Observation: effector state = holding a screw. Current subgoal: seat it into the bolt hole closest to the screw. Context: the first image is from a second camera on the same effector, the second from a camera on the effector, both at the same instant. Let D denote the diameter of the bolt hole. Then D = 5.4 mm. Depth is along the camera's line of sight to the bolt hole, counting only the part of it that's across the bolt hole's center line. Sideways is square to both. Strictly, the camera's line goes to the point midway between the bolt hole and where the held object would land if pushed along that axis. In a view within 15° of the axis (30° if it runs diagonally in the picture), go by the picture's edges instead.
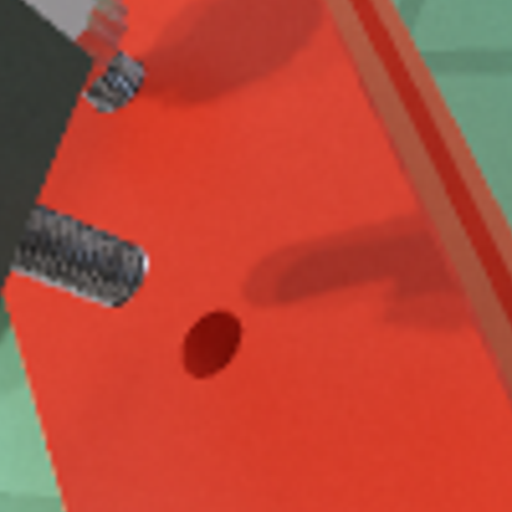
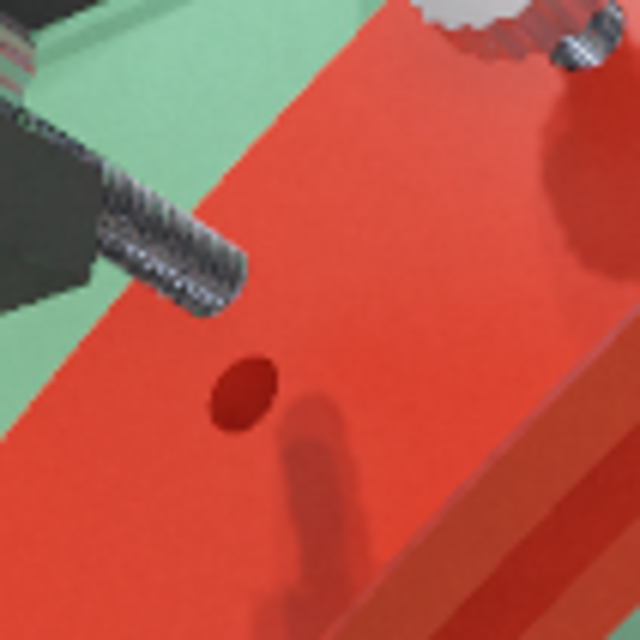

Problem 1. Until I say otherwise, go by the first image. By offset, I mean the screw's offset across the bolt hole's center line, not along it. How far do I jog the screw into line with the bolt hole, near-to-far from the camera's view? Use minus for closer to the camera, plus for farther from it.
-5.0 mm

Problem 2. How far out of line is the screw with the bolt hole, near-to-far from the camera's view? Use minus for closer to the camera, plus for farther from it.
+5.0 mm

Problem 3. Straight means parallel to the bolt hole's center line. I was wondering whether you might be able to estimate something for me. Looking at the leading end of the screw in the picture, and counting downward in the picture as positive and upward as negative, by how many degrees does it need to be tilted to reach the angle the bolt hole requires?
+7°

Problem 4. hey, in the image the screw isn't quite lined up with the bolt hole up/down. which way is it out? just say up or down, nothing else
up

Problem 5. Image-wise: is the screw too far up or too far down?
Too far up
